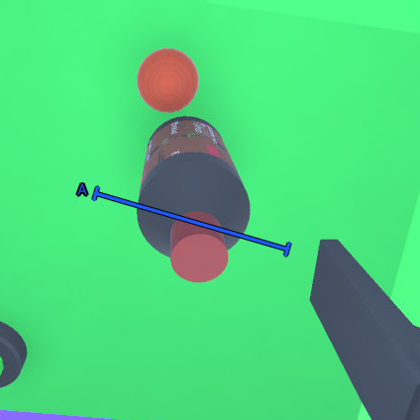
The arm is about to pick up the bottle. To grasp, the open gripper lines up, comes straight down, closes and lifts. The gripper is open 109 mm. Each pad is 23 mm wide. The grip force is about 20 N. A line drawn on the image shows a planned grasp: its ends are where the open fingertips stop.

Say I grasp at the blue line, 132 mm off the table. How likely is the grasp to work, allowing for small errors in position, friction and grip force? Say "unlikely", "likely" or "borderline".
likely
